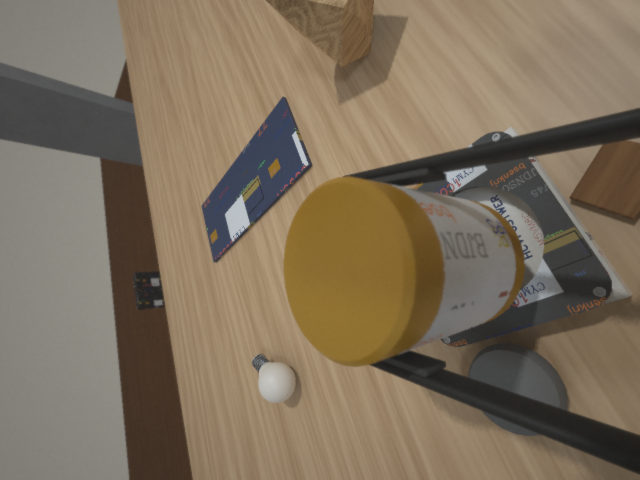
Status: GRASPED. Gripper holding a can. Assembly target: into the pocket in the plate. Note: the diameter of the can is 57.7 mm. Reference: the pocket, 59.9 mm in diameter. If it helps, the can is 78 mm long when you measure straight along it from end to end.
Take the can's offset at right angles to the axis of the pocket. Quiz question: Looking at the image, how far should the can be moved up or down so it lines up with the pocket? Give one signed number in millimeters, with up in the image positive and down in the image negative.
+8.2 mm

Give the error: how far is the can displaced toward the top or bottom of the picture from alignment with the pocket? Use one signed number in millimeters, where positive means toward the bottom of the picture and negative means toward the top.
+8.2 mm

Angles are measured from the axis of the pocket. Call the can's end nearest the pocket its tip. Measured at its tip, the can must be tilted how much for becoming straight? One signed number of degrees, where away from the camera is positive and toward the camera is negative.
+2°

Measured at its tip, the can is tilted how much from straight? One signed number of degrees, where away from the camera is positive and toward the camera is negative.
-2°

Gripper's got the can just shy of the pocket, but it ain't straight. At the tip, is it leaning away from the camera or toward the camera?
Toward
